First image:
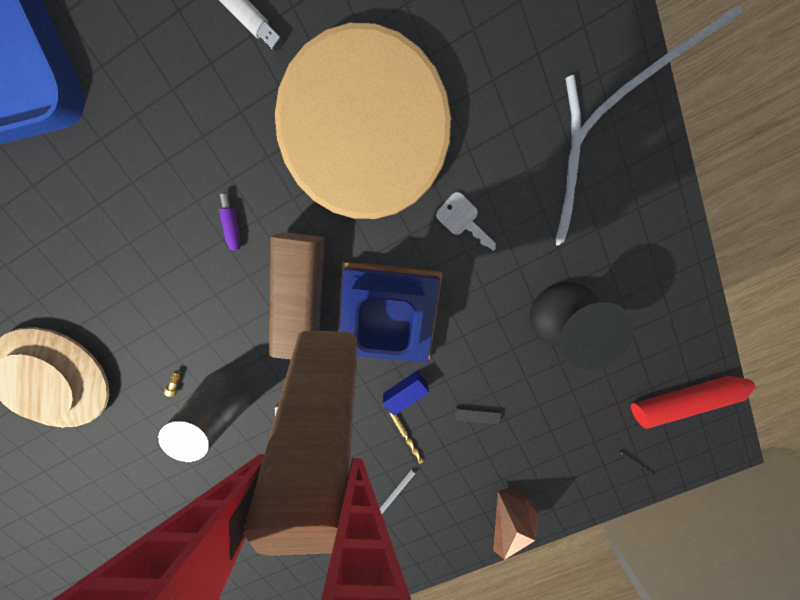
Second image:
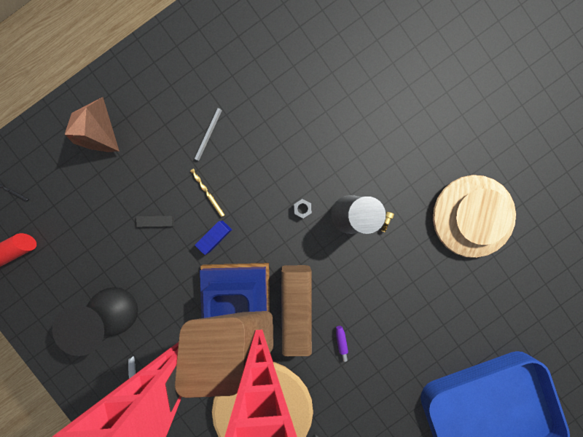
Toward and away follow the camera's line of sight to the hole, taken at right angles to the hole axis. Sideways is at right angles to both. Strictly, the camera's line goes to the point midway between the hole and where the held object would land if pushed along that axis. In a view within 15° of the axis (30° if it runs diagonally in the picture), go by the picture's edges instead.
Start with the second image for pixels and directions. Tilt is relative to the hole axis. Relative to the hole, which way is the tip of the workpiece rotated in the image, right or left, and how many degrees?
Right, 13.0 degrees
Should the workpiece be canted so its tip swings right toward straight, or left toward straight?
Left
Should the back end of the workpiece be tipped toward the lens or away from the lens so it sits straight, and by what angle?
Away from the lens, 17.7°
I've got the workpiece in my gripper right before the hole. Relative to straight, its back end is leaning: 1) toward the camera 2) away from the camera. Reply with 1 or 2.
1
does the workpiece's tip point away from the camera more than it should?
yes
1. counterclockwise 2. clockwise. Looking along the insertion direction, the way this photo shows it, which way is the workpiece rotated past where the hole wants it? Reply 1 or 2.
1
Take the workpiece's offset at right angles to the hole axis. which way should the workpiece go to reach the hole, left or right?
left
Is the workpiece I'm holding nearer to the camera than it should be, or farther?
It's nearer than it should be.
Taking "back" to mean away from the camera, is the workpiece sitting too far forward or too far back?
too far forward
